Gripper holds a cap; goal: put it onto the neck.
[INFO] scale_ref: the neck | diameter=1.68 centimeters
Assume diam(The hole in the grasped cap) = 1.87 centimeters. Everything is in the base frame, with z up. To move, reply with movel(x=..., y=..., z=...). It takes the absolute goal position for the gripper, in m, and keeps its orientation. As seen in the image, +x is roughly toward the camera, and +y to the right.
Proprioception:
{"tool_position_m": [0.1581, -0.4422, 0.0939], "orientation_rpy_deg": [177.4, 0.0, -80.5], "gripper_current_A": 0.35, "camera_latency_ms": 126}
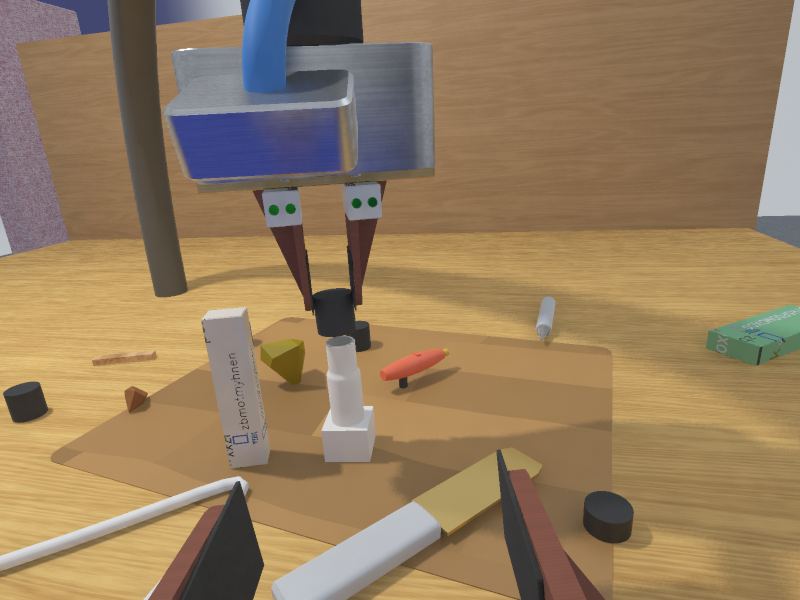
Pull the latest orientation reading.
[177.4, 0.0, -80.5]
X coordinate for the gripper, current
0.1581
